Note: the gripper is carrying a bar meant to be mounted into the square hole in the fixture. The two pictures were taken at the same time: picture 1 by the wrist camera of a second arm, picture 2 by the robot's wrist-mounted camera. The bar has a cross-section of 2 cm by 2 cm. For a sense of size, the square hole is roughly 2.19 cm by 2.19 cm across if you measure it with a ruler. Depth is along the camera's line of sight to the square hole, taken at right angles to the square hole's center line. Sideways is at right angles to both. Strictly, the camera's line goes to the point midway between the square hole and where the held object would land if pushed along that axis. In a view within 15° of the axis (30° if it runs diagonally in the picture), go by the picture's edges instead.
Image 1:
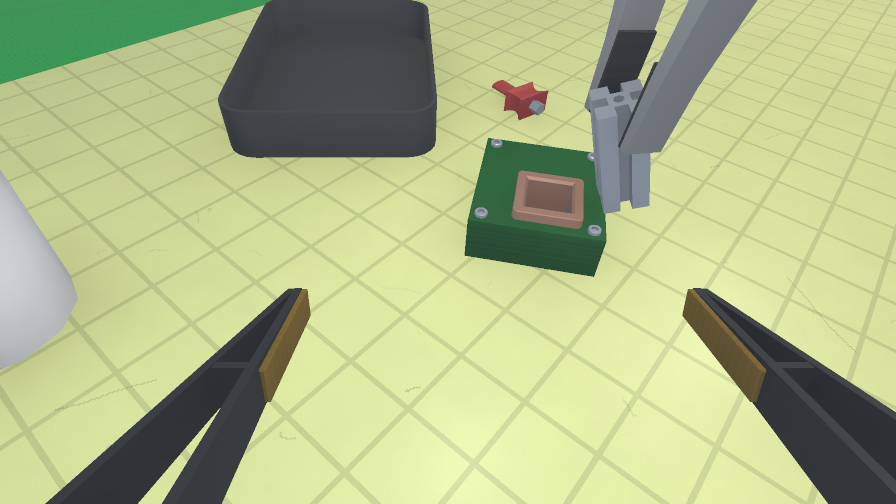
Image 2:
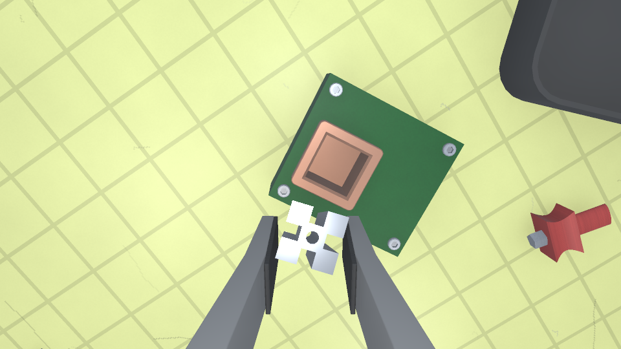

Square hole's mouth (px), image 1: x=549, y=194
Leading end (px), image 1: x=621, y=194
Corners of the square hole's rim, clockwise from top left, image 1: x=528, y=177, x=573, y=183, x=572, y=211, x=525, y=204
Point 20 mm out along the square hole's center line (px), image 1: x=557, y=159
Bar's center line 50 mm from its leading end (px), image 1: x=619, y=106
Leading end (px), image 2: x=306, y=231
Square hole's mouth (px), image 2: x=337, y=167
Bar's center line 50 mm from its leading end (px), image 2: x=311, y=237
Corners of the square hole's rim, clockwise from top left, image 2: x=327, y=135, x=369, y=156, x=346, y=197, x=305, y=177
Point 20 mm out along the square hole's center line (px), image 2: x=342, y=176
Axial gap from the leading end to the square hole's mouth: 5.2 mm
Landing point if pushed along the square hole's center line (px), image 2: x=306, y=227
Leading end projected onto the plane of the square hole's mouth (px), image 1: x=618, y=203

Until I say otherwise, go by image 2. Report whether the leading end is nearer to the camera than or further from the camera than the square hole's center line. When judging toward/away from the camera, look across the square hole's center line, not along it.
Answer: Further

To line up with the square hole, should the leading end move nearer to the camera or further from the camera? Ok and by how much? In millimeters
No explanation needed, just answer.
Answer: Nearer, 25.2 mm

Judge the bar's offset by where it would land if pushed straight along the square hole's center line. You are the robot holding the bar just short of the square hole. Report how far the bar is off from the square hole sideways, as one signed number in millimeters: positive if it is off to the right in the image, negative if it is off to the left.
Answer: -21.0 mm

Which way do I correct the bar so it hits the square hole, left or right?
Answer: right

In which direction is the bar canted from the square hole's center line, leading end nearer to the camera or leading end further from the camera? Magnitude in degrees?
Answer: Further, 18.1 degrees

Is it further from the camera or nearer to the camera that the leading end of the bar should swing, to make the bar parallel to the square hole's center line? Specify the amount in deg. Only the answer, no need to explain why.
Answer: Nearer, 18.1 degrees

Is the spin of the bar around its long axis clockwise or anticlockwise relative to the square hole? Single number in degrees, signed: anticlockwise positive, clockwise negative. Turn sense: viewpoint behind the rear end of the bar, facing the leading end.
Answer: +9.8

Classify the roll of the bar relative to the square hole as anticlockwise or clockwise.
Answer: Anticlockwise

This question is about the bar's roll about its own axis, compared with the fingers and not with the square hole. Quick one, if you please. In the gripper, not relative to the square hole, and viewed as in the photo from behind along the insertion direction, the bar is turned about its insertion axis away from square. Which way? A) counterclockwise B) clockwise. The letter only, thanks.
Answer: B

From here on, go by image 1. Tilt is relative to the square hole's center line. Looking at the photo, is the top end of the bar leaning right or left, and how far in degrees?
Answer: Left, 15.1°
